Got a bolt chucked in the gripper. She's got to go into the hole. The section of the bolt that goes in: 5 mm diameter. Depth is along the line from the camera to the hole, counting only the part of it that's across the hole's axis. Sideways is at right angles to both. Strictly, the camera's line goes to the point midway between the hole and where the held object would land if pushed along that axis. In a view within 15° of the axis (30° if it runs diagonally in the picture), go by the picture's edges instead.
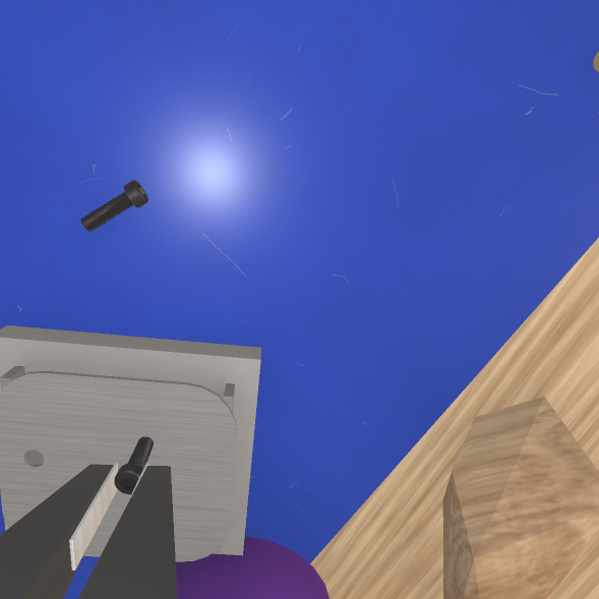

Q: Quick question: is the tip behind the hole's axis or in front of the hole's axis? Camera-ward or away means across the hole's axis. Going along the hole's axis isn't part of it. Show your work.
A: Tip at (145, 443), hole at (34, 458)
Gap along the axis ≈ 6.6 mm
Pushed straight in, it lands at (150, 433)
Its miss has a component of 78.8 px toward the viewer
Scale that way ≈ 2.73 px/mm
Offset = 78.8 / 2.73 = 28.9 mm
Answer: in front

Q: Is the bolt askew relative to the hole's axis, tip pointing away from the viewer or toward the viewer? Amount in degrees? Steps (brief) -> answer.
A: If it were straight, the bolt would be seen about 31° from end-on
It's seen about 33° from end-on
Its rear end leans 33 - 31 = 2° away from the viewer, so its tip points toward the viewer
Answer: 2° toward

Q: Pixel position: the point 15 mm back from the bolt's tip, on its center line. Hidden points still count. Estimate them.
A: (134, 470)

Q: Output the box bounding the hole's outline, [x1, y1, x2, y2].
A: [24, 449, 43, 467]
